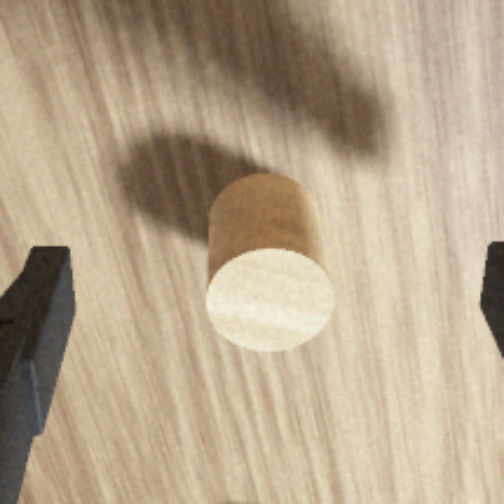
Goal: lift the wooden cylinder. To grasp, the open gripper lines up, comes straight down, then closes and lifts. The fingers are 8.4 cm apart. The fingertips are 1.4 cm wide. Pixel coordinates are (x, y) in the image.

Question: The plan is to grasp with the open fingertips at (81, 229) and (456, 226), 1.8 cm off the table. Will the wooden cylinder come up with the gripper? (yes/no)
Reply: yes
